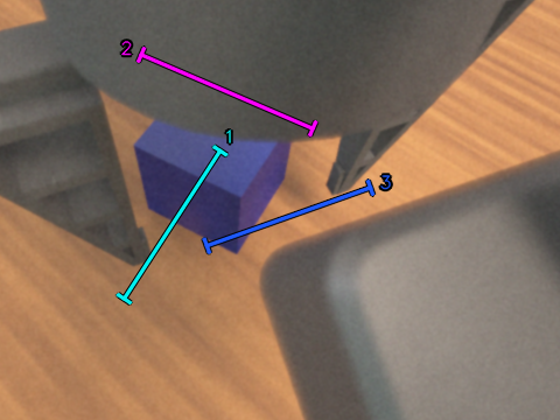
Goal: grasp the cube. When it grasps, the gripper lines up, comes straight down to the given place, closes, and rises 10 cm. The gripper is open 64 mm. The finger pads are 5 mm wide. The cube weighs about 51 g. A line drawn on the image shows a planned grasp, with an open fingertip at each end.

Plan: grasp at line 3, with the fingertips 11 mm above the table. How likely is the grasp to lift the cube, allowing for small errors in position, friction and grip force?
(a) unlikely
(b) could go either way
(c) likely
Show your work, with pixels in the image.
Open fingertips: [206, 245] and [370, 187]
Way in: clear.
The fingers overlap it by 28 mm from their tips.
They meet a corner or a slope.
That's too steep for friction to hold.
Answer: a
